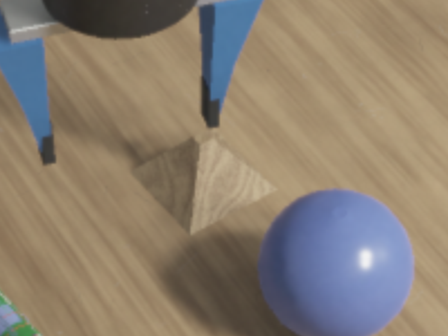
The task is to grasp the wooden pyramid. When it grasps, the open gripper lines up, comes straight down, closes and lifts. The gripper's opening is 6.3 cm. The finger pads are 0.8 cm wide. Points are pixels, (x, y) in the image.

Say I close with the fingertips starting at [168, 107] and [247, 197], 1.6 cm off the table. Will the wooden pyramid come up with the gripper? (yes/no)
no
